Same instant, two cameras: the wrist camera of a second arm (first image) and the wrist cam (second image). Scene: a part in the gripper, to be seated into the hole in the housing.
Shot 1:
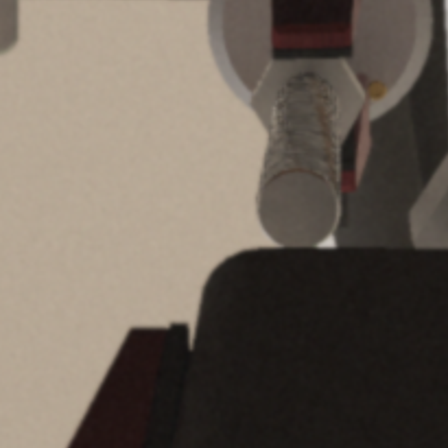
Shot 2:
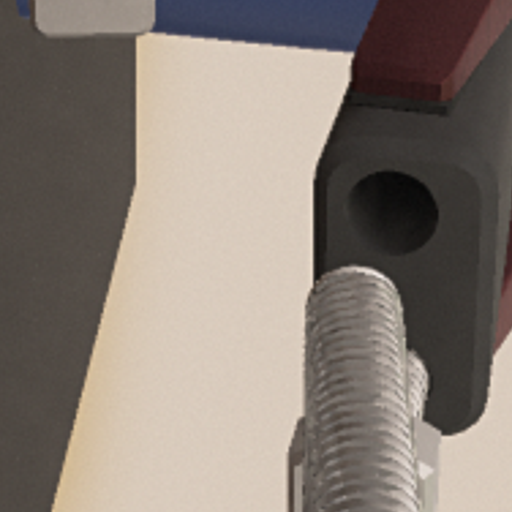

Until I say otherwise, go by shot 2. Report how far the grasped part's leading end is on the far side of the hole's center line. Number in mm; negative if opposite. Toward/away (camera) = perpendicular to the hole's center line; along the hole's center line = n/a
0.5

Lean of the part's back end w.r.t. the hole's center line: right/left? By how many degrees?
Right, 9.1°

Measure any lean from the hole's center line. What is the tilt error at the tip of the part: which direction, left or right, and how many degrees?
Left, 9.1°
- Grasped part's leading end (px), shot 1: (297, 210)
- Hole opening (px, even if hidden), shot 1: (289, 323)
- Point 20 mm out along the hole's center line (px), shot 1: (294, 242)
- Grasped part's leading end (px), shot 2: (353, 306)
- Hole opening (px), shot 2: (391, 213)
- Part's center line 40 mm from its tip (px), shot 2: (361, 504)
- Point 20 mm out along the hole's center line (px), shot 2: (372, 282)
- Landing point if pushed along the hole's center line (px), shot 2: (380, 214)
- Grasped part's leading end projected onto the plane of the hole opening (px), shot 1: (291, 312)

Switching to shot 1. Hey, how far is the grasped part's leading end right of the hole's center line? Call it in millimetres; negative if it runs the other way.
0.1
